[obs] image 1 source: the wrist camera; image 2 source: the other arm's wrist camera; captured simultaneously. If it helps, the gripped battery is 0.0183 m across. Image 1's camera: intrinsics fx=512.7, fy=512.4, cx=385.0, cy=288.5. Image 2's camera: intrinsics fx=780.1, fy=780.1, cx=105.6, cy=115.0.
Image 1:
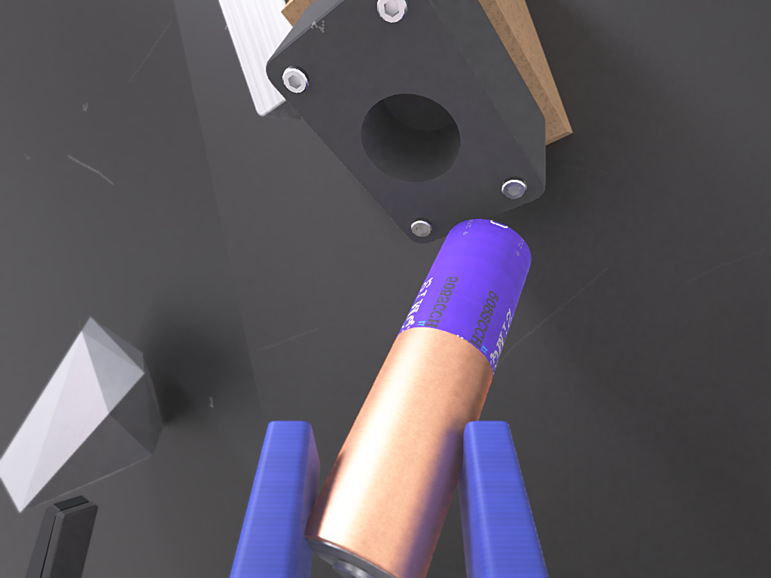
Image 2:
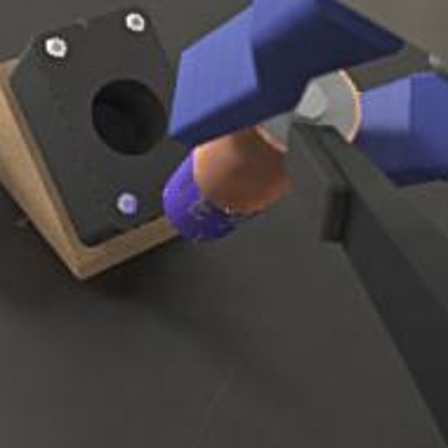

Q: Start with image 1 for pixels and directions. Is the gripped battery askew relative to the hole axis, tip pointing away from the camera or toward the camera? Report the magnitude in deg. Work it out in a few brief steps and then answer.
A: If it were straight, the gripped battery would be seen about 45° from end-on
It's seen about 46° from end-on
Its back end leans 46 - 45 = 1° away from the camera, so its tip points toward the camera
=> Toward, 1°

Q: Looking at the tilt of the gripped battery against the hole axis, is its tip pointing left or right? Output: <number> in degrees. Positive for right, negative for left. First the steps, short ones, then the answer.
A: Tip at [487, 251]
50 mm back along its center line: [397, 469]
If it were straight, that would be at [463, 486]
The difference has a component of 67.4 px left
At about 6.64 px/mm, that's 67.4 / 6.64 = 10.2 mm
Its back end leans asin(10.2 / 50) = 12° that way, so its tip points right
=> 12

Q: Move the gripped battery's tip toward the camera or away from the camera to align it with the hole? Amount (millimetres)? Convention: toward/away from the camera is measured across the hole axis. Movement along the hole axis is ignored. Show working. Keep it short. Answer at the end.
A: Image 1: tip at [487, 251], hole at [409, 141]
Image 2: tip at [201, 203], hole at [129, 116]
Let g be the gap along the axis, d the offset away from image 1's camera, and s the offset to the right in image 1
s ≈ 19.7 mm
In image 1 it looks 16.8 mm out along the axis: 0.57 g + 0.81 d - 0.14 s = 16.8
In image 2 it looks -0.4 mm out along the axis: 0.47 g - 0.75 d + 0.46 s = -0.4
Solving: g = 8.7 mm, d = 18.0 mm
=> Toward, 18.0 mm
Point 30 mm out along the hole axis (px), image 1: [378, 246]
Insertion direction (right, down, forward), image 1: [0.20, -0.75, 0.63]
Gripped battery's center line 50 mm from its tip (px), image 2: [273, 134]
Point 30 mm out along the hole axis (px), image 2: [180, 72]
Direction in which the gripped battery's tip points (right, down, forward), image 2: [-0.13, 0.34, 0.93]
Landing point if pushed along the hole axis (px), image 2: [186, 210]
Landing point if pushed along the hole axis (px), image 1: [490, 224]

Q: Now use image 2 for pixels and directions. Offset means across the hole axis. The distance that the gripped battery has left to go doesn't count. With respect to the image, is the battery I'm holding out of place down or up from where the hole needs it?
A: down

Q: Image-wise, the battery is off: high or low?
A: Low
